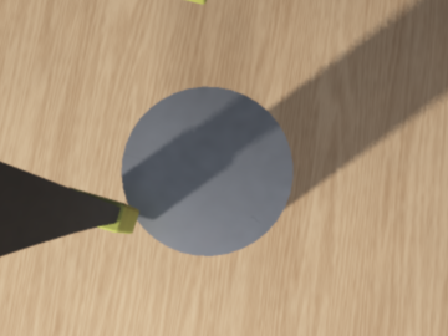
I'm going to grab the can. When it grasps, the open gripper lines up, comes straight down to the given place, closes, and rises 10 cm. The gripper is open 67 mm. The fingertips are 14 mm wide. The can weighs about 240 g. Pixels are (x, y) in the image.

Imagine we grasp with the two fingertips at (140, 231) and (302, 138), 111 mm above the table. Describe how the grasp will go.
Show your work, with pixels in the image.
Way in: clear.
The fingers overlap it by 23 mm from their tips.
Width at the pads: 52 mm
Once gripped, the pads press on it head-on.
Weight: about 240 g
Center of mass: (210, 192), 4 mm horizontally from the middle of where it's gripped
The pads can hold that.
Answer: It's held firmly, and lifts cleanly.
